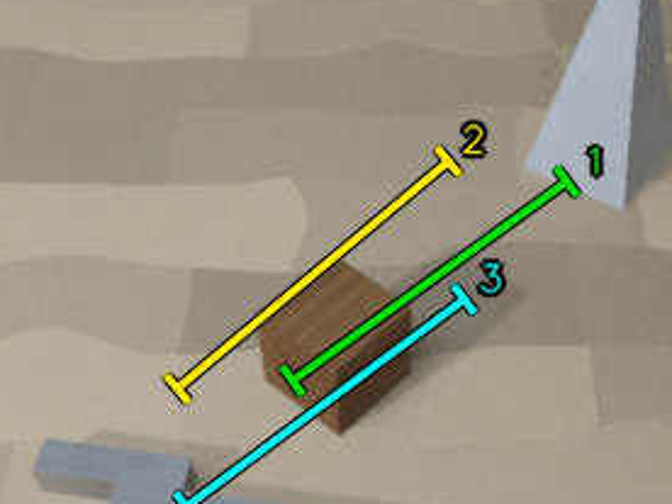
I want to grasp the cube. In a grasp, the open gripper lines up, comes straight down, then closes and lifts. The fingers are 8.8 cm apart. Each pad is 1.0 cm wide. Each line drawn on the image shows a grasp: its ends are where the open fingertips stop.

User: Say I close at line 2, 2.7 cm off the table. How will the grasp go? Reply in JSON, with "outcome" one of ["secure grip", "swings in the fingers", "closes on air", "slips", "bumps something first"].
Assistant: {"outcome": "closes on air"}
